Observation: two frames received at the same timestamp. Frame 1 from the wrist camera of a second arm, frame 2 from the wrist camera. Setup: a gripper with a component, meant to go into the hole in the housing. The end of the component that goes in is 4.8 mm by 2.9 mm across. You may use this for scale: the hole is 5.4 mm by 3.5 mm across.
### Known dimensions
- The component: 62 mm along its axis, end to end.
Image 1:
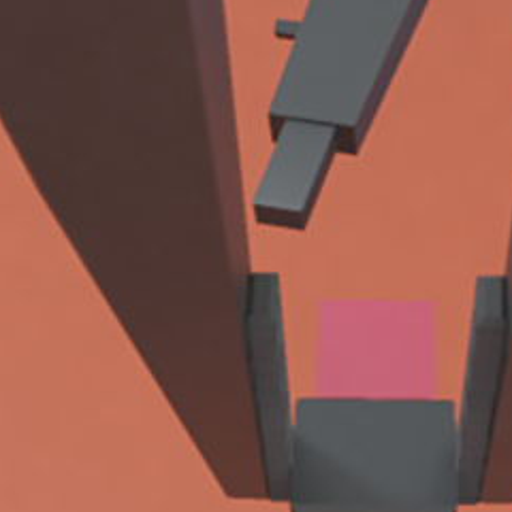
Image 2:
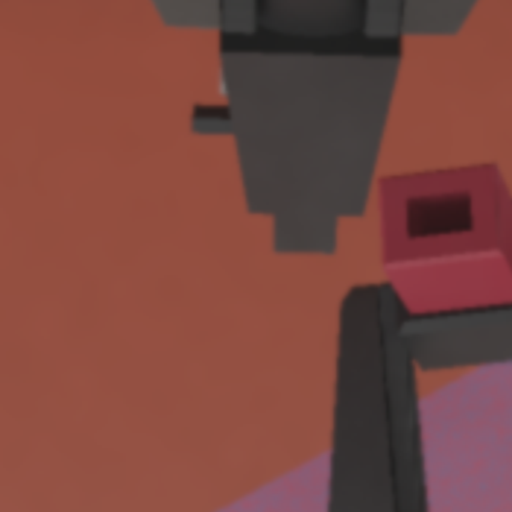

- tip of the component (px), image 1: [277, 217]
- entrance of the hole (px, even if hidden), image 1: [376, 327]
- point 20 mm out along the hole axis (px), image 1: [379, 170]
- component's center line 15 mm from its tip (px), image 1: [325, 103]
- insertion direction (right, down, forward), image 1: [-0.03, 0.81, -0.58]
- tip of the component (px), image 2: [305, 236]
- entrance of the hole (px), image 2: [438, 214]
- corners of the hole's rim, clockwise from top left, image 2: [405, 198], [469, 190], [472, 230], [407, 238]
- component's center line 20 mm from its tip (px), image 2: [307, 145]
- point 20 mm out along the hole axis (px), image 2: [386, 119]
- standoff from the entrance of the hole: 9.4 mm
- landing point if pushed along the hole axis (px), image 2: [333, 276]
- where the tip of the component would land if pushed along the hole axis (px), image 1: [272, 294]
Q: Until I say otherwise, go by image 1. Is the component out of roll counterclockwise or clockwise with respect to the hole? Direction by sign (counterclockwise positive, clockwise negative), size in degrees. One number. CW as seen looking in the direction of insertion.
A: -4
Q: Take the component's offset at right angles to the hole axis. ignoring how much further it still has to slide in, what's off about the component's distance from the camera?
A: it's too close
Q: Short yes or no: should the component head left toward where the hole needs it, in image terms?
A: No
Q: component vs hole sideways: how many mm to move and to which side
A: 9.3 mm, right
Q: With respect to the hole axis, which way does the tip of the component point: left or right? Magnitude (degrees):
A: left, 15°
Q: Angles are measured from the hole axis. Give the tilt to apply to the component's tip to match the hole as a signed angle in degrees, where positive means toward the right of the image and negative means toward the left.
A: +15°
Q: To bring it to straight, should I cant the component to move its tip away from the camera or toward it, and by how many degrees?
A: Tip toward the camera, 4°
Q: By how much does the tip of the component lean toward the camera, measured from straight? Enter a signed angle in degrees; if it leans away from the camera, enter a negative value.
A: -4°
